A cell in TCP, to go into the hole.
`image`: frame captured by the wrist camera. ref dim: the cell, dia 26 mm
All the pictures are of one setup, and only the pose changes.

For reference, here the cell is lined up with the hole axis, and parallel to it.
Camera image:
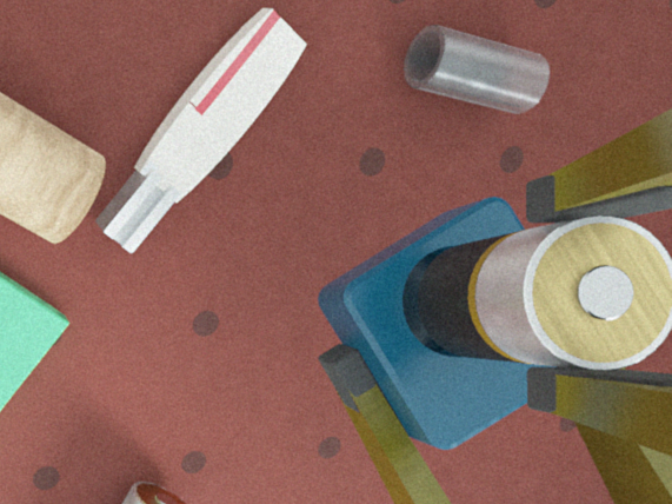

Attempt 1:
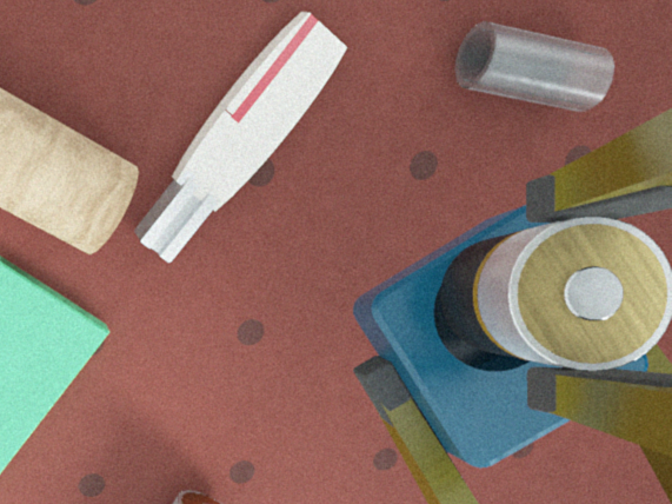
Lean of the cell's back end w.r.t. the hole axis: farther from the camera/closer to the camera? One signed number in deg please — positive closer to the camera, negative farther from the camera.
2
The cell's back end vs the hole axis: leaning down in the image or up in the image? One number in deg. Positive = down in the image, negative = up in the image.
1
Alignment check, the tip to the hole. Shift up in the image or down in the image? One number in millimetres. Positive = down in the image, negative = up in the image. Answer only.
4
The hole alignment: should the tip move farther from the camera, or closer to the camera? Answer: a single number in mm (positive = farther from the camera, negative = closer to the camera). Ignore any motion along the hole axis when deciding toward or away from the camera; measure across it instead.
-1
